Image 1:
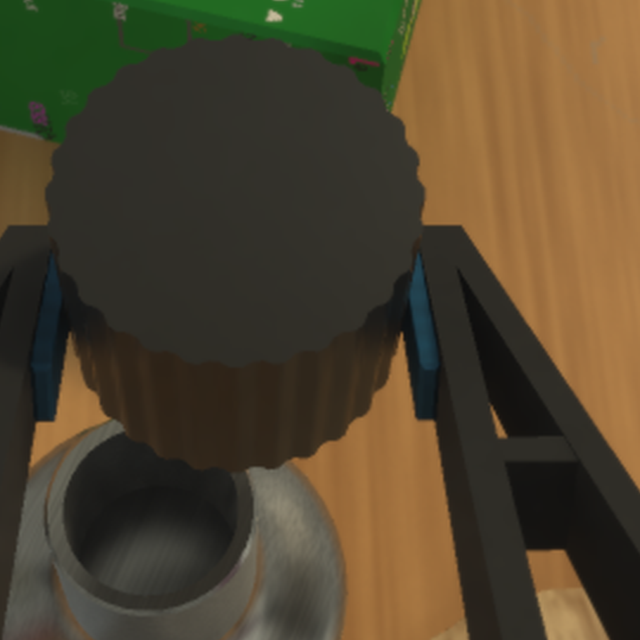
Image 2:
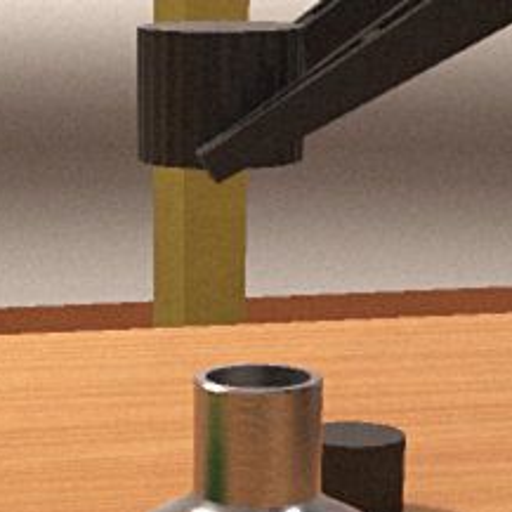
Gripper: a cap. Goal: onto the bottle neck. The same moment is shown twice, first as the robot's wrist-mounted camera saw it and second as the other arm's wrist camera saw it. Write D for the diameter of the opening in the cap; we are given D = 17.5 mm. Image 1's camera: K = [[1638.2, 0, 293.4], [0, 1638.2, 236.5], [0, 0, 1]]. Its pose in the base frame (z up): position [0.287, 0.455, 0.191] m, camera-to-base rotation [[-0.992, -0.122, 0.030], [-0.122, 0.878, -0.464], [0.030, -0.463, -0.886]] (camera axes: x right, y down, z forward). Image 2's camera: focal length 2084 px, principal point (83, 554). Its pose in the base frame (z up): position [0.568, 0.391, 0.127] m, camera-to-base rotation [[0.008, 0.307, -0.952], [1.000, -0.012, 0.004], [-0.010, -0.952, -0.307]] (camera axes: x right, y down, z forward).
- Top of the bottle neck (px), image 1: (150, 508)
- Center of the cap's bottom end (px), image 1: (236, 317)
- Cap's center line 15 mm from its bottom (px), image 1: (236, 208)
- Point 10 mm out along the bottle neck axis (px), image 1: (144, 466)
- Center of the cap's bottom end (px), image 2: (220, 158)
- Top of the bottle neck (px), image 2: (258, 376)
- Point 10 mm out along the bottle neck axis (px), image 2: (259, 301)
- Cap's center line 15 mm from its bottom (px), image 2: (221, 40)
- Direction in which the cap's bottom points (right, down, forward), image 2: [0.01, 0.95, 0.31]
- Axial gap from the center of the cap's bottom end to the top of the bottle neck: 27.6 mm
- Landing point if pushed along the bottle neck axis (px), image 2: (218, 366)
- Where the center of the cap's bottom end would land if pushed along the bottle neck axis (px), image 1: (236, 460)
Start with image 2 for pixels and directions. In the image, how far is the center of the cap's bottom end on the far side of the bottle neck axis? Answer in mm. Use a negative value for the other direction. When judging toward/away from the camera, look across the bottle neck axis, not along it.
5.8
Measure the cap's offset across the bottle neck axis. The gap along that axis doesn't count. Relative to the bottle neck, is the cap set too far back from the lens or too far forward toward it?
Too far back from the lens, 5.8 mm.
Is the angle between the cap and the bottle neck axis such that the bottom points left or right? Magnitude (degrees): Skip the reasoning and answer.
0.0 deg
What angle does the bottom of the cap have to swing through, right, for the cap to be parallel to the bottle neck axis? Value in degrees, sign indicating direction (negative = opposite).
0.0
